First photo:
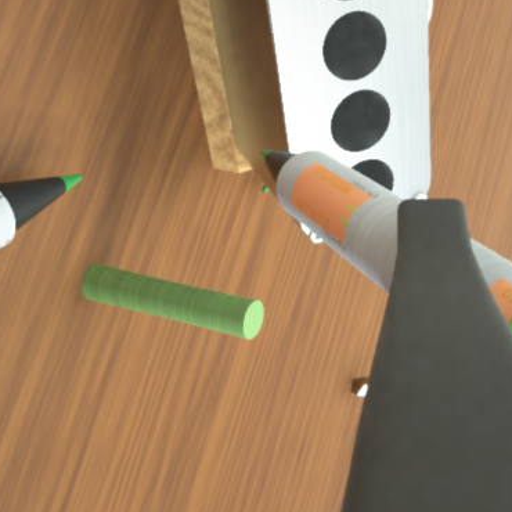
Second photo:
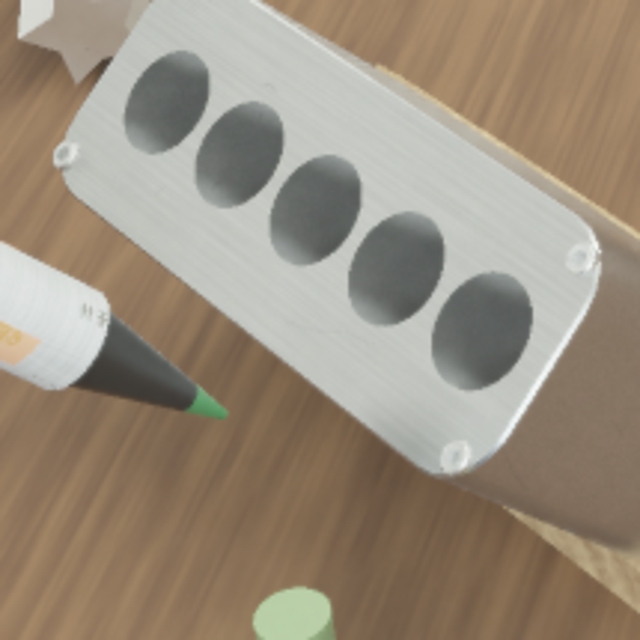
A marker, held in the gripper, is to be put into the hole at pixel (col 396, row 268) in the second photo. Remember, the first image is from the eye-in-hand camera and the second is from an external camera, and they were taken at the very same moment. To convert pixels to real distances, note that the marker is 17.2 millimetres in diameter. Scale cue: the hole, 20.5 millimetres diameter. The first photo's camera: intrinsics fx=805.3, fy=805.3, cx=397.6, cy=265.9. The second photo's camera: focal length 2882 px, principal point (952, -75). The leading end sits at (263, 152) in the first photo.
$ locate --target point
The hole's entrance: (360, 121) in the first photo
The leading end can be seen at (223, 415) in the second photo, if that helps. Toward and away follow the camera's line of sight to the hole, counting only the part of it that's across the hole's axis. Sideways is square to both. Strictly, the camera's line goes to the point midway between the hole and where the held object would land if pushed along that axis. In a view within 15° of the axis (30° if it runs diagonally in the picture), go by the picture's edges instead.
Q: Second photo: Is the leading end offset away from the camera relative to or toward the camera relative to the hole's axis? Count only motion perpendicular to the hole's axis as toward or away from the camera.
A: Away
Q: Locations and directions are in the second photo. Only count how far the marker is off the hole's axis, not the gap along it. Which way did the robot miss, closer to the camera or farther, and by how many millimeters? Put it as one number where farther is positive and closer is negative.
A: +10.7 mm
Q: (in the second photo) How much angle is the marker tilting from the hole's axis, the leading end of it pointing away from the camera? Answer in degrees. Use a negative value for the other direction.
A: -11
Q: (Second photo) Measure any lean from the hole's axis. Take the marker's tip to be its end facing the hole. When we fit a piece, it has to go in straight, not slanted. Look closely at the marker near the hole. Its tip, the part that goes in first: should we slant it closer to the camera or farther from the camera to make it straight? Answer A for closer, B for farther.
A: B
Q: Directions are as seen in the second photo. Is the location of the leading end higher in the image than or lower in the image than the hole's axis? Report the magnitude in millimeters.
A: 33.6 mm lower
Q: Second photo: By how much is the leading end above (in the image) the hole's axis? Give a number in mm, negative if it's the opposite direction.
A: -33.6
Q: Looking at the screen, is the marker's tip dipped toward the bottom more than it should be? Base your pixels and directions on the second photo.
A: Yes
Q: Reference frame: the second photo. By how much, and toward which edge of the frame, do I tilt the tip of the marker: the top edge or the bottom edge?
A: 3° toward the top edge
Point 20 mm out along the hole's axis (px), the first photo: (391, 148)
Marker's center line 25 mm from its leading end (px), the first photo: (297, 176)
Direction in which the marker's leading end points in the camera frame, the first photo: [-0.48, -0.35, 0.81]
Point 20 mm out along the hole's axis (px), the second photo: (321, 231)
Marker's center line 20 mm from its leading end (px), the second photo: (132, 369)
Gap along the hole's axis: 10.7 mm
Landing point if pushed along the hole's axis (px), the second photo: (265, 431)
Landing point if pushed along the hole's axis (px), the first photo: (249, 137)
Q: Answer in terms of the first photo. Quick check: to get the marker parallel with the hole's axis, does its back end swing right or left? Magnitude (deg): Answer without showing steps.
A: 7 degrees left
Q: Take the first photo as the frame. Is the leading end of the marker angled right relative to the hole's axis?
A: No
